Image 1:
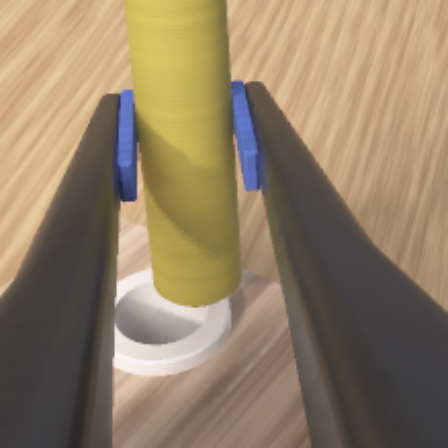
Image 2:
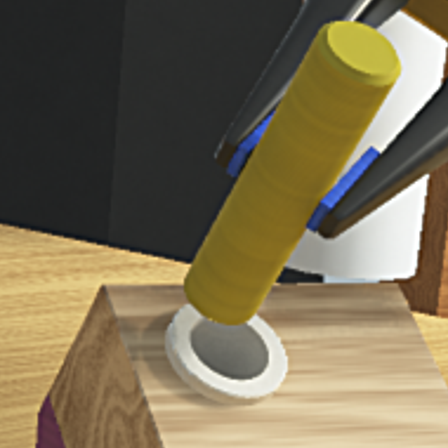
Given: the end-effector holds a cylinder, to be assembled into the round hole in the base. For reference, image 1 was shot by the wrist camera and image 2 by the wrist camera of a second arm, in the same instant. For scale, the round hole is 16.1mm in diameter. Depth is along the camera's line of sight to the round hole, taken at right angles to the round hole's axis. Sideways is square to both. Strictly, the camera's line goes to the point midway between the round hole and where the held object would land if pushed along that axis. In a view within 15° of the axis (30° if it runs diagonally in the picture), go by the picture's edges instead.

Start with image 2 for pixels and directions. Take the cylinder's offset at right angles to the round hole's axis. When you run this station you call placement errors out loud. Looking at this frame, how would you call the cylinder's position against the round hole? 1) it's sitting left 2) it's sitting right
1
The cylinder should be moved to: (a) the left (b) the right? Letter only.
b
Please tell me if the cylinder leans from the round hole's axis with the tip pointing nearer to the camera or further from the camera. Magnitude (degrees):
0.0 degrees
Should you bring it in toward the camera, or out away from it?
In toward the camera
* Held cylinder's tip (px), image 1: (198, 281)
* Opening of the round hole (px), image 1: (161, 310)
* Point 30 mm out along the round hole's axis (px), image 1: (145, 158)
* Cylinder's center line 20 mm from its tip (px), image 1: (189, 179)
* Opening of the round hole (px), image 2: (229, 346)
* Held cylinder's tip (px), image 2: (218, 298)
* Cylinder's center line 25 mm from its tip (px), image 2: (271, 206)
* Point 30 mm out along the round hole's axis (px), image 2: (294, 238)
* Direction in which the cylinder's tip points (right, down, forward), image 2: [-0.31, 0.58, 0.75]
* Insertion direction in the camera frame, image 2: [-0.31, 0.58, 0.75]
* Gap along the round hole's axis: 7 mm
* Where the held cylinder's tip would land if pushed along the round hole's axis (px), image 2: (205, 321)
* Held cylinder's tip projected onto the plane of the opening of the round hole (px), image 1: (200, 313)
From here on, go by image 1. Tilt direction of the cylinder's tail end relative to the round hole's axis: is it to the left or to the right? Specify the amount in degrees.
0.0 degrees
